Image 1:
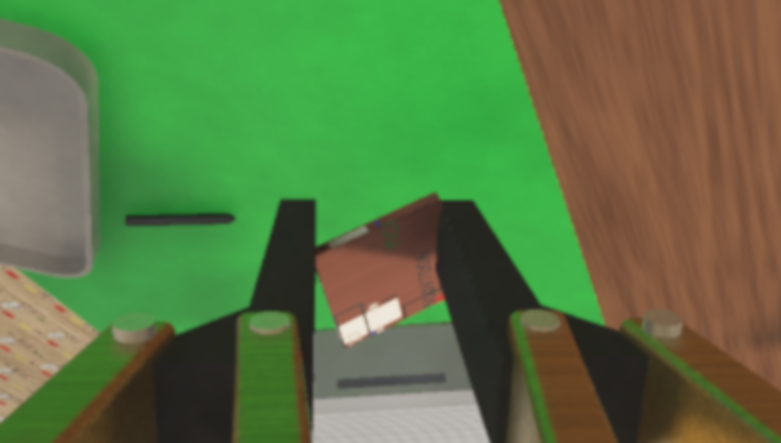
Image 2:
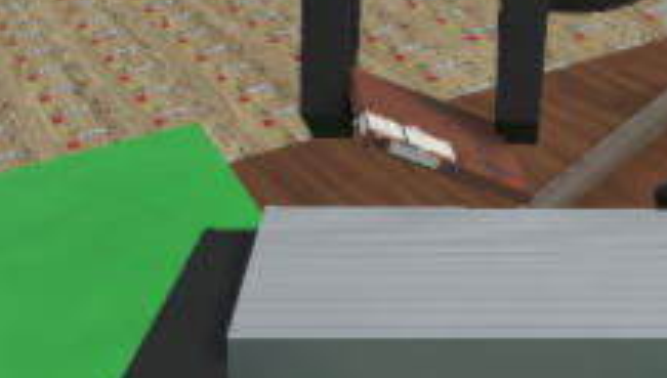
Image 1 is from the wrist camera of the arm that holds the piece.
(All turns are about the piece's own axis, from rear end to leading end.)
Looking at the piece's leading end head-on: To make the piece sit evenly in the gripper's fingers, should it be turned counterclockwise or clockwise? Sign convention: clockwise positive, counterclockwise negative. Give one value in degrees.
-23
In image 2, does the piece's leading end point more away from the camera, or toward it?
toward
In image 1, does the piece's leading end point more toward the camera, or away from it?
away
